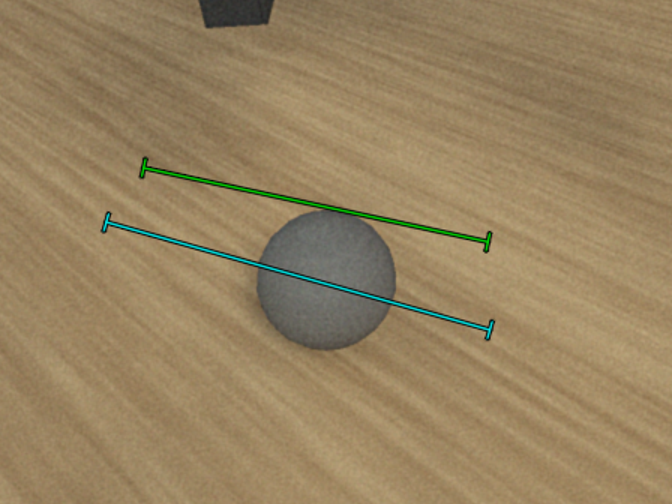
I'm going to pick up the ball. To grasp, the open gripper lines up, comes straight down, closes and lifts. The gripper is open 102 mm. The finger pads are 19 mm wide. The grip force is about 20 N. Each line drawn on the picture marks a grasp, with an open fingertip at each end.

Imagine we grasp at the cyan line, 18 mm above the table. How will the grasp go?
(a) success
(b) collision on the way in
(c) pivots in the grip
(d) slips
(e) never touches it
a
